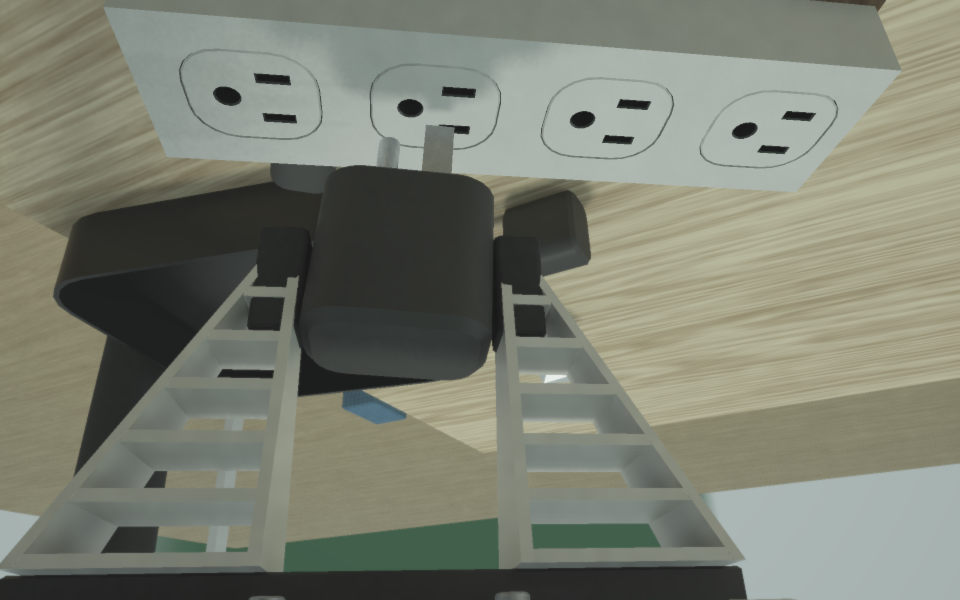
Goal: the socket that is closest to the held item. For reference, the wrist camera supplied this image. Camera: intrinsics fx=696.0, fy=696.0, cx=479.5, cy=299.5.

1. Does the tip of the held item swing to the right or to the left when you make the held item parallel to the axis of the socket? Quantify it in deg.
left, 3 deg
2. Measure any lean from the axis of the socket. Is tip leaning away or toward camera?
away
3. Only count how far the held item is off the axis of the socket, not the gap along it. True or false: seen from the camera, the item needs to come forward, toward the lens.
False
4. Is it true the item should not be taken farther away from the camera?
No
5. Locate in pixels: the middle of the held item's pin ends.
(415, 145)
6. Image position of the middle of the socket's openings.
(435, 110)
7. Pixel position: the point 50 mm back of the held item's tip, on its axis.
(396, 337)
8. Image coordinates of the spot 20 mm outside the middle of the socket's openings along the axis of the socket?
(434, 177)
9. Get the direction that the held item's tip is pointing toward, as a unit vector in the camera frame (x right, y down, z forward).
[0.02, -0.85, 0.53]
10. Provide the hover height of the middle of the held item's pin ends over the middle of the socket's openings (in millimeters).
12 mm
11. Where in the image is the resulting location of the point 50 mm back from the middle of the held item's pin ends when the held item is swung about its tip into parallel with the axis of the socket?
(411, 346)
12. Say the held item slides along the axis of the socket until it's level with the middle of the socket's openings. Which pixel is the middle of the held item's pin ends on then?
(416, 104)
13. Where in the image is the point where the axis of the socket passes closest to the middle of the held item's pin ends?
(434, 150)
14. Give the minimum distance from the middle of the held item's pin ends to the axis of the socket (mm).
5 mm
